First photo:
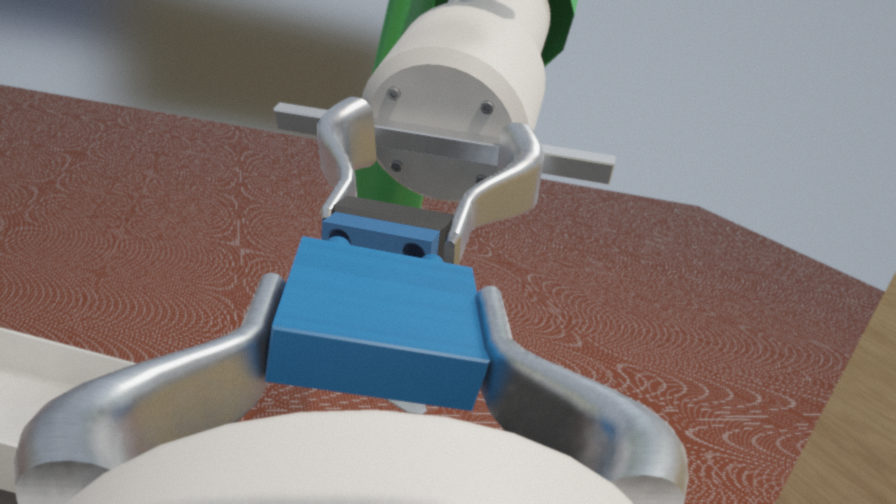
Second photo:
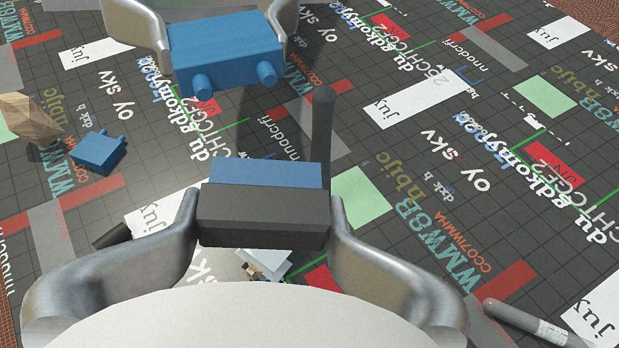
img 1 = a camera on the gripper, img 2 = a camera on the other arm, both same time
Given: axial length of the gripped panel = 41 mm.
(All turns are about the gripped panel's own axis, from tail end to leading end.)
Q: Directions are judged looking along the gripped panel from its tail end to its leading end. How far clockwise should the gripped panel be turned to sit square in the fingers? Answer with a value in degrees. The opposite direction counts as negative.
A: -8

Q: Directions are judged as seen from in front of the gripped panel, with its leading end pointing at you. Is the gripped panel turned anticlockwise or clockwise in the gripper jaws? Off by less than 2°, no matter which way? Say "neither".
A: Anticlockwise
